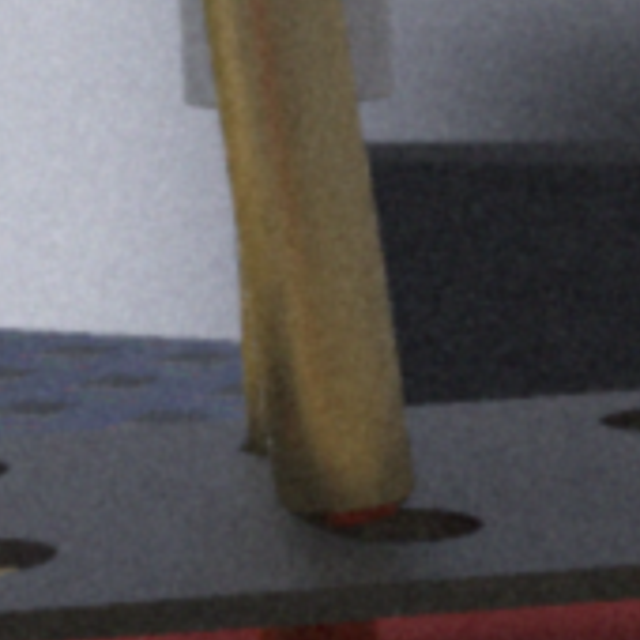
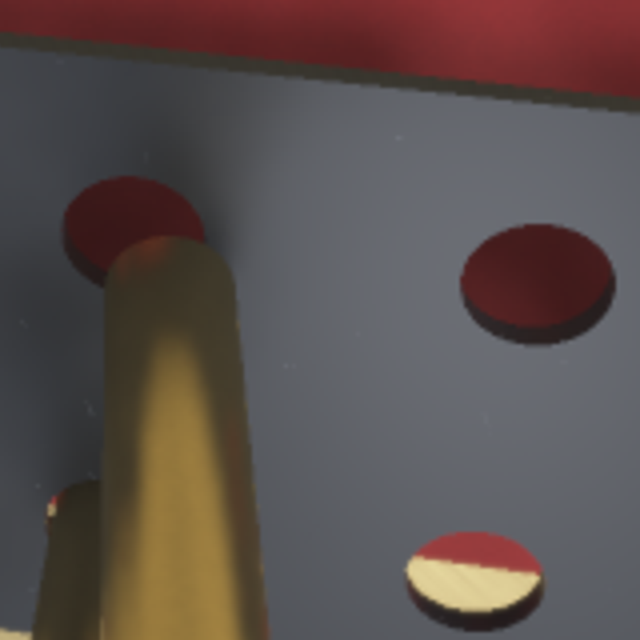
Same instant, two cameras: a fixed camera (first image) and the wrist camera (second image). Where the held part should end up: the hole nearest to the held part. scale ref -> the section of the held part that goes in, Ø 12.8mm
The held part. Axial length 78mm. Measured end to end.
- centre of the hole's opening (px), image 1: (403, 525)
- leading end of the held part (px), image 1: (349, 512)
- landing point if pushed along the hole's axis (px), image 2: (170, 275)
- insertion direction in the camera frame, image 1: [0.06, 1.00, 0.04]
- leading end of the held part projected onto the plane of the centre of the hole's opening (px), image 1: (349, 518)
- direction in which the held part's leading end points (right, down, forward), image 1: [0.16, 0.99, 0.04]
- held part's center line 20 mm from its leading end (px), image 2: (175, 416)
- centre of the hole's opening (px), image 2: (132, 237)
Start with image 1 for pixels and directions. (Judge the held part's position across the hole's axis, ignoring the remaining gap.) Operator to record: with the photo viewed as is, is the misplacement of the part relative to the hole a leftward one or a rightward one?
Leftward
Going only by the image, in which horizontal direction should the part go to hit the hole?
Rightward
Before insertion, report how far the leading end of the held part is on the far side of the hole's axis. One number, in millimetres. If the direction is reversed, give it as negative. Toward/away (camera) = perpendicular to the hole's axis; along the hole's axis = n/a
+3.0
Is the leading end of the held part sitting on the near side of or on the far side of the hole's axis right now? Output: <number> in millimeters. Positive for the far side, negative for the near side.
+3.0
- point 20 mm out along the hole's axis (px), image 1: (392, 307)
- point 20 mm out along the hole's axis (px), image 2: (112, 367)
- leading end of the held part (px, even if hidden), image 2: (169, 279)
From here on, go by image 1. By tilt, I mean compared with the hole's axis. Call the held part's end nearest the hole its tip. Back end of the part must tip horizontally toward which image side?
Right
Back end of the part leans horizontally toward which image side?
Left
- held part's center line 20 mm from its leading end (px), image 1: (317, 300)
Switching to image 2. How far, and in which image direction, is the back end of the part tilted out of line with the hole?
6° to the right
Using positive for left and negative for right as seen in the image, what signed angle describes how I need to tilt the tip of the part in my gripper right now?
-6°
